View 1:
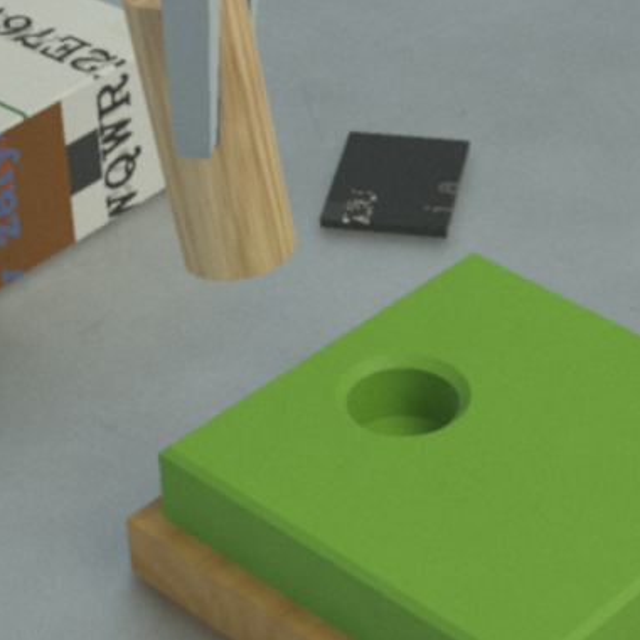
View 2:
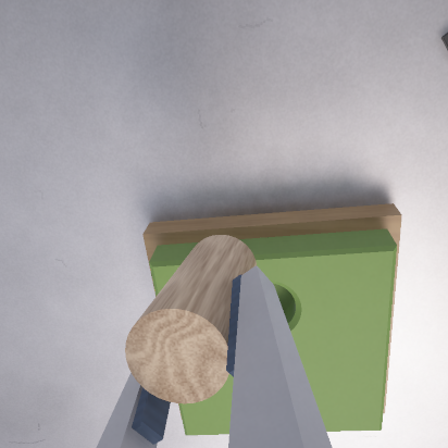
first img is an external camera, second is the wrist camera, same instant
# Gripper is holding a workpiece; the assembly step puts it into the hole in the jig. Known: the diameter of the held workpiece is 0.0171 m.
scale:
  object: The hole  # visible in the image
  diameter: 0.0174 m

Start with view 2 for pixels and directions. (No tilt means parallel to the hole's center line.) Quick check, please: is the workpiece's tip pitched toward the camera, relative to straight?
No
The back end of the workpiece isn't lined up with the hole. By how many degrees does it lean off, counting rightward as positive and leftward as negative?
-5°
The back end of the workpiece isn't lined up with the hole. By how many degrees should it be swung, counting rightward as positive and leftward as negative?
+5°
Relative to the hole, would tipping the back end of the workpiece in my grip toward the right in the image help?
Yes
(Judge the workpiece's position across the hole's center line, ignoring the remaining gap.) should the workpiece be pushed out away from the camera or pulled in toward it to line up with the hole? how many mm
pushed out away from the camera, 22.7 mm
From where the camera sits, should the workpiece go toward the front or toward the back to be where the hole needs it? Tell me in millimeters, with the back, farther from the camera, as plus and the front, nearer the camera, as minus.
+22.7 mm
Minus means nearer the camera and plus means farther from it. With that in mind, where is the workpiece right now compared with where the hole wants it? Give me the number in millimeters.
-22.7 mm
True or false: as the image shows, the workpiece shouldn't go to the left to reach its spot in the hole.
True
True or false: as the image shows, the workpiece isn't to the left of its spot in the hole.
False
